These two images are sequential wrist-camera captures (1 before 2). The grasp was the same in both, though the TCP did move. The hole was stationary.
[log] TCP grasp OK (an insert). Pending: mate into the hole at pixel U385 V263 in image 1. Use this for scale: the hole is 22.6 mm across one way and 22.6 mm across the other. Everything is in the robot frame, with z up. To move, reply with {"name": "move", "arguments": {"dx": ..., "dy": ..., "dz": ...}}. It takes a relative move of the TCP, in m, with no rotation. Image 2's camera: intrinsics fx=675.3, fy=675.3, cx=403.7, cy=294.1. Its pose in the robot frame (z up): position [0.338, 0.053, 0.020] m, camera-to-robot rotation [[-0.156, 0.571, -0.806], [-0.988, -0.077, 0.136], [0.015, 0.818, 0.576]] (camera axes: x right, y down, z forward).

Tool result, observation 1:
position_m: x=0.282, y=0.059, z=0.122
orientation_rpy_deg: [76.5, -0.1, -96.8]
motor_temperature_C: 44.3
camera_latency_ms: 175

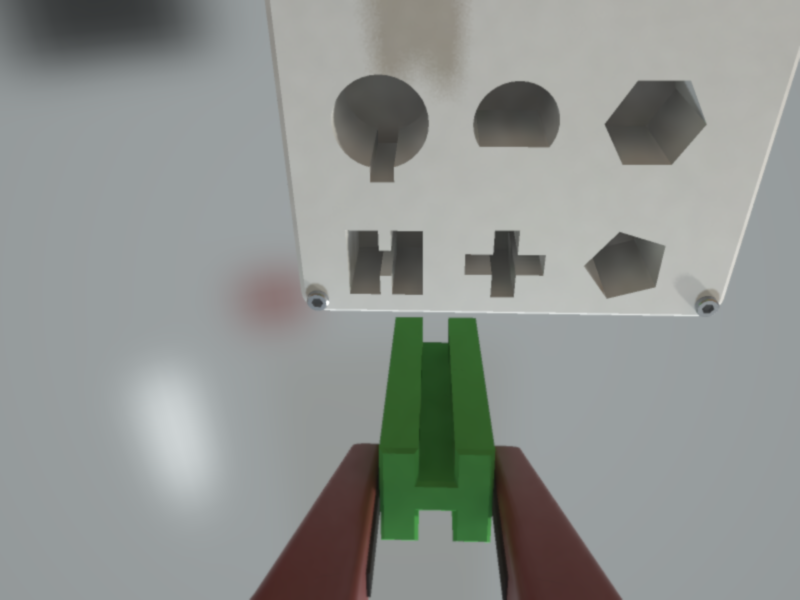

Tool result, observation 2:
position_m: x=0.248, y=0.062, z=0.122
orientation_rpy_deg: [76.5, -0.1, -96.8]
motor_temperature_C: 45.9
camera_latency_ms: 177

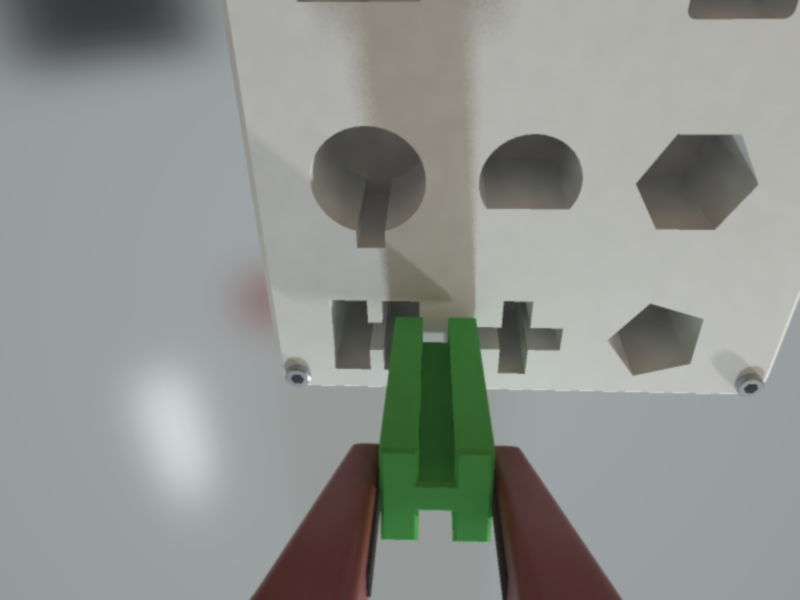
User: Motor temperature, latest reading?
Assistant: 45.9 C
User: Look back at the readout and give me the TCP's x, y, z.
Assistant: x=0.248, y=0.062, z=0.122
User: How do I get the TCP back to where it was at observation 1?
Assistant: {"name": "move", "arguments": {"dx": 0.034, "dy": -0.003, "dz": 0.000}}
